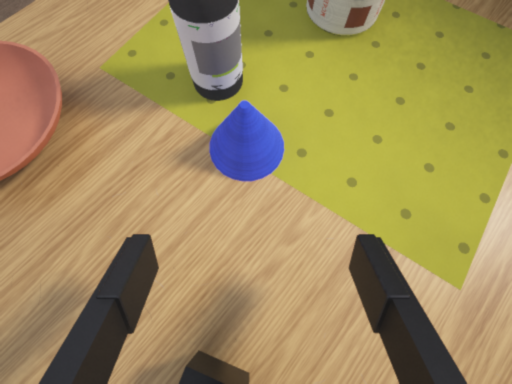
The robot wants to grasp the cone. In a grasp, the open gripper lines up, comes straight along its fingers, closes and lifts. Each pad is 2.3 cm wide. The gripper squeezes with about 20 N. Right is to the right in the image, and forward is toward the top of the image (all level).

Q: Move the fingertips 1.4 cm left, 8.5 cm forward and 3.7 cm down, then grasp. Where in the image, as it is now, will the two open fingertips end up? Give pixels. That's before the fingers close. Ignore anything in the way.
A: (166, 143) and (305, 144)

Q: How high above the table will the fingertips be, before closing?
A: 2.6 cm

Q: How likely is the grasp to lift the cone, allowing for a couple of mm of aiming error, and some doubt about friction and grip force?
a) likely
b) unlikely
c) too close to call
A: b

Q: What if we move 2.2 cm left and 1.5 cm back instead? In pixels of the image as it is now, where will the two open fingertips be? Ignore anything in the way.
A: (110, 281) and (313, 281)

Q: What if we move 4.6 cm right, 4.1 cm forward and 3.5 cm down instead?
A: (244, 198) and (394, 198)

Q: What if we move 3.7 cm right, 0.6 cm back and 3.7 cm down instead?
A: (229, 266) and (389, 266)

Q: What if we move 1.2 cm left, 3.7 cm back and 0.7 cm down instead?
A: (128, 325) and (332, 325)

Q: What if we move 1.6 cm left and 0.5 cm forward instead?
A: (127, 243) and (322, 243)

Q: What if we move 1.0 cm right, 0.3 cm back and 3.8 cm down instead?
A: (190, 262) and (348, 262)

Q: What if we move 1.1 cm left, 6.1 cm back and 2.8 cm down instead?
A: (139, 368) and (326, 367)
